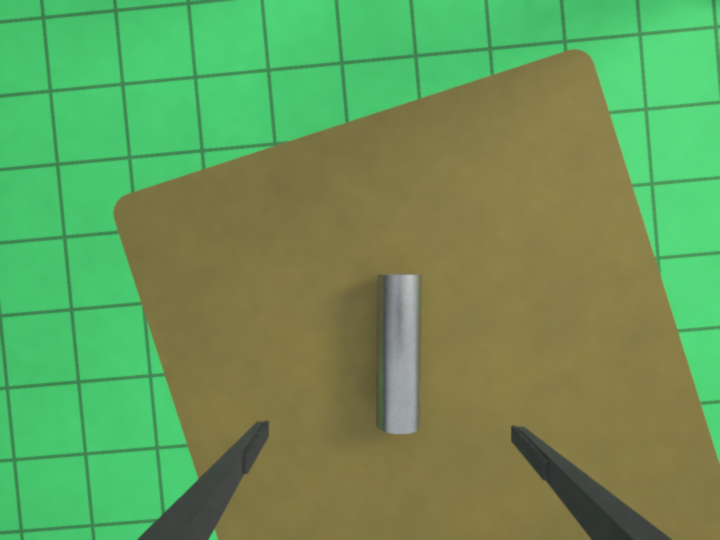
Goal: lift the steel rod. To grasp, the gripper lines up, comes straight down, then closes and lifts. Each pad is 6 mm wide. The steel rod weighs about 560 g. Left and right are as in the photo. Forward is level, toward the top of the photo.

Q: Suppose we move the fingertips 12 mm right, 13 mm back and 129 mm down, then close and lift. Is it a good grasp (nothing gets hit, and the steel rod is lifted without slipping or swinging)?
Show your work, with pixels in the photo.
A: Open fingertips: (329, 373) and (462, 375)
Their height above the table: 5 mm
Way in: clear.
The fingers overlap it by 25 mm from their tips.
Width at the pads: 29 mm
Once gripped, the pads press on it head-on.
Weight: about 560 g
Center of mass: (398, 349), 19 mm horizontally from the middle of where it's gripped
The pads can hold that.
Answer: Yes.

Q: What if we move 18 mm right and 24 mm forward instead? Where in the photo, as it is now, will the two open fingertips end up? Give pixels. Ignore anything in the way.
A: (315, 367) and (557, 371)
